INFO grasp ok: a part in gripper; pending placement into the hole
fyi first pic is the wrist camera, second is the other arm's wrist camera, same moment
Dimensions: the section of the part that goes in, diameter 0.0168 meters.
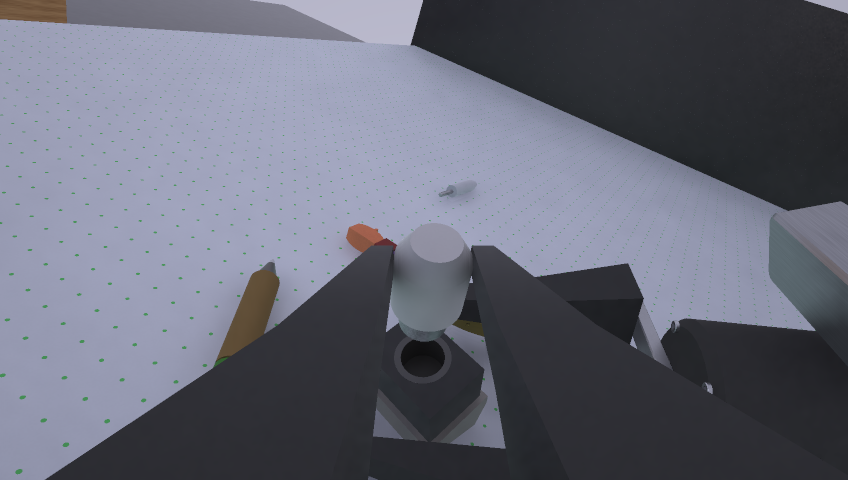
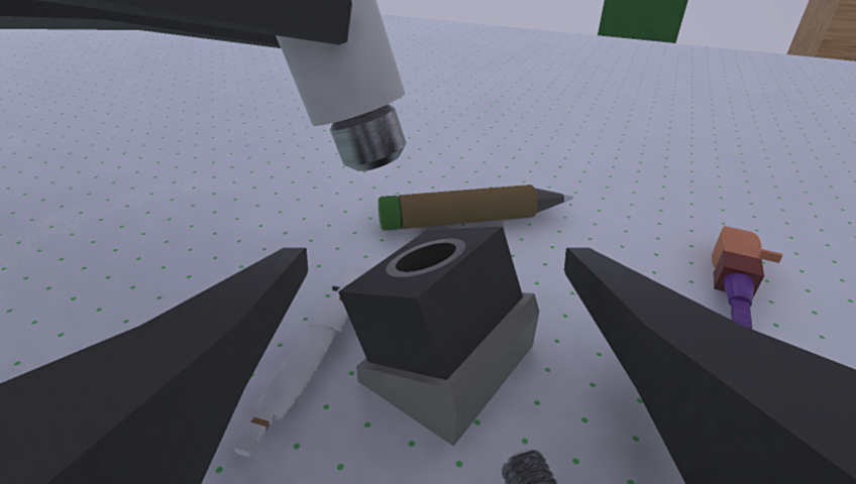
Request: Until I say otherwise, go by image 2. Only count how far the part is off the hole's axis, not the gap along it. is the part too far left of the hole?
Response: yes
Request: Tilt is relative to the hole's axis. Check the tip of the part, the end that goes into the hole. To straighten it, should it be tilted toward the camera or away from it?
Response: Toward the camera
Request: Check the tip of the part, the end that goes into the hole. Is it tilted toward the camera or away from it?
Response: Away from it
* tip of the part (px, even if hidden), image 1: [422, 324]
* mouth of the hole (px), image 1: [422, 356]
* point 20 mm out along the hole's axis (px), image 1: [422, 329]
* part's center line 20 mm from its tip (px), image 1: [428, 289]
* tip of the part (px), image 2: [378, 162]
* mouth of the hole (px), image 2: [425, 256]
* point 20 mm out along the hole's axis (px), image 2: [401, 188]
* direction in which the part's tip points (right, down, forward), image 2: [0.29, 0.87, 0.41]
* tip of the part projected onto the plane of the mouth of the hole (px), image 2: [413, 260]
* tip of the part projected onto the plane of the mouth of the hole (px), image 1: [422, 364]
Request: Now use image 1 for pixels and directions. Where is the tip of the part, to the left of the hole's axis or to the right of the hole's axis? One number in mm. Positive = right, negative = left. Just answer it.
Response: -0.1
